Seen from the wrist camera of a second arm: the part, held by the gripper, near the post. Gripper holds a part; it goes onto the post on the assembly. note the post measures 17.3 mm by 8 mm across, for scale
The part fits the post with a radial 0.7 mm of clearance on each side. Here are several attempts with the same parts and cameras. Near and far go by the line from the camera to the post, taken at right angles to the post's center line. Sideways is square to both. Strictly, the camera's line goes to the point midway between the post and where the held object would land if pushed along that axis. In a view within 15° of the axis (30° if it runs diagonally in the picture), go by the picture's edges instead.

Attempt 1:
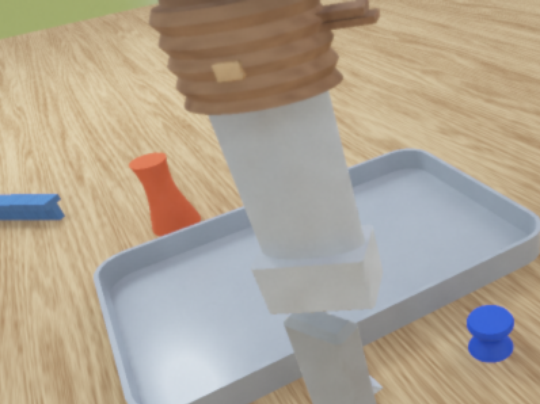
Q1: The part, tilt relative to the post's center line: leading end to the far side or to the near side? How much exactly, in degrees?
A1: Near side, 2 degrees
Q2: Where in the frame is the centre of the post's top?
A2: (318, 318)
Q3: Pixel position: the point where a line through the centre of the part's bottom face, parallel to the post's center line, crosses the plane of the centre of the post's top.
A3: (336, 322)

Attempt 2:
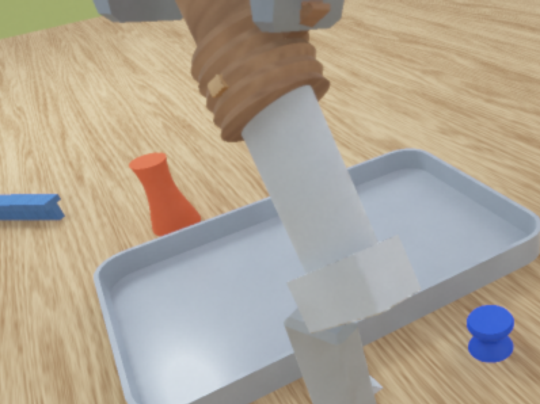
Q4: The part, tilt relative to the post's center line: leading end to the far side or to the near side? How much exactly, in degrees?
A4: Near side, 33 degrees
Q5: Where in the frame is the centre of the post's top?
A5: (318, 318)
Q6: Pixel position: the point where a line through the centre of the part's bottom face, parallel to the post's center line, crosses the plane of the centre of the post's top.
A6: (370, 340)

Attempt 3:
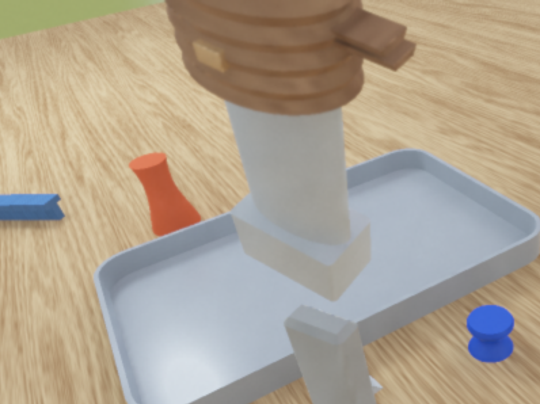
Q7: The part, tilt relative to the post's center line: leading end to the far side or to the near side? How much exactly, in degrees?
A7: Far side, 19 degrees
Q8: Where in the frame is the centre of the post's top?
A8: (318, 318)
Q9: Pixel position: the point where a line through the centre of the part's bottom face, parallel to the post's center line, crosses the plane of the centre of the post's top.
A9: (327, 322)

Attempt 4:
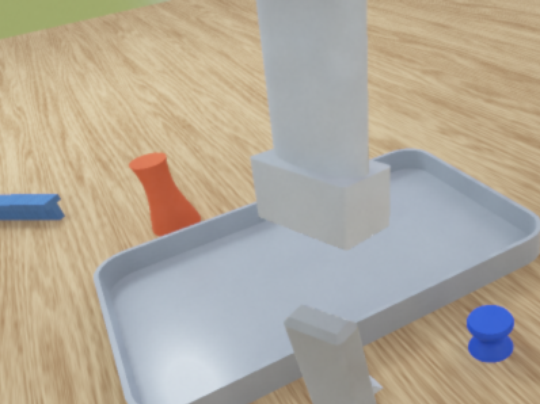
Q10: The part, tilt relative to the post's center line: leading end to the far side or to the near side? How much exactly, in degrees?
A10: Near side, 3 degrees
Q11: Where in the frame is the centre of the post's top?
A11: (318, 318)
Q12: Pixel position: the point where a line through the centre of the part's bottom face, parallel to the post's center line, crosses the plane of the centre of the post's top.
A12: (348, 319)

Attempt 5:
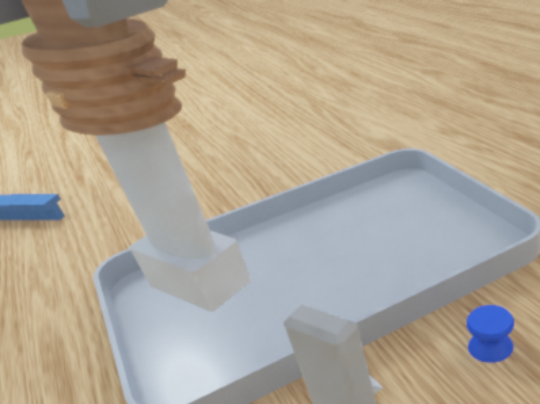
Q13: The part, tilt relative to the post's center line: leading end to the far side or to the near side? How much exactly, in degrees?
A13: Far side, 1 degree
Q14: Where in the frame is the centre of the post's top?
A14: (318, 318)
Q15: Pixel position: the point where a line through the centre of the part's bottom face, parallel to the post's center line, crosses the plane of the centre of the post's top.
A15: (206, 296)

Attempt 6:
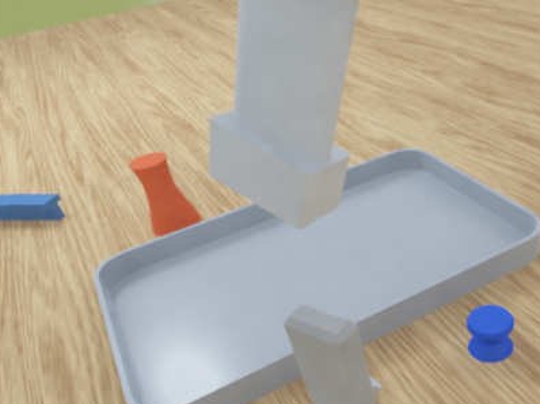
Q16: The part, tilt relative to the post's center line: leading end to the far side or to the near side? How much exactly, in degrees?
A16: Far side, 9 degrees
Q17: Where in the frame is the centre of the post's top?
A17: (318, 318)
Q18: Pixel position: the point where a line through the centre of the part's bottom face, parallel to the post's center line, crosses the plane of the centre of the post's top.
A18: (310, 305)

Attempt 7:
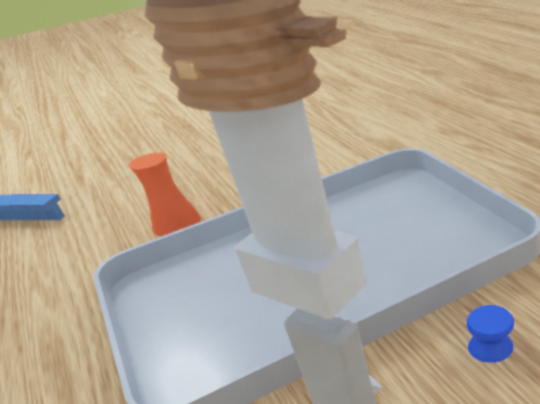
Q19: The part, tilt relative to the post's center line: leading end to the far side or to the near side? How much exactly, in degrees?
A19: 0 degrees
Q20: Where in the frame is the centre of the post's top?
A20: (318, 318)
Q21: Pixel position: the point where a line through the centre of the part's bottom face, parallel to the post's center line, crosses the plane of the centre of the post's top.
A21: (318, 318)

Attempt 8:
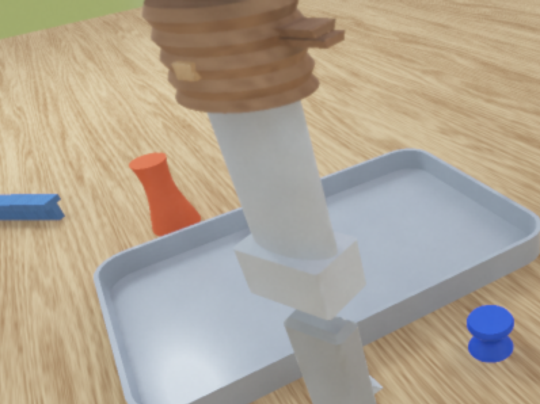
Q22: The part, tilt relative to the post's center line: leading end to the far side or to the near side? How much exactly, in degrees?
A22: 0 degrees
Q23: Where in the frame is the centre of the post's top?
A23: (318, 318)
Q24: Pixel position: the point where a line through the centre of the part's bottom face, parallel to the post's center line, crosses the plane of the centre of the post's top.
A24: (317, 319)
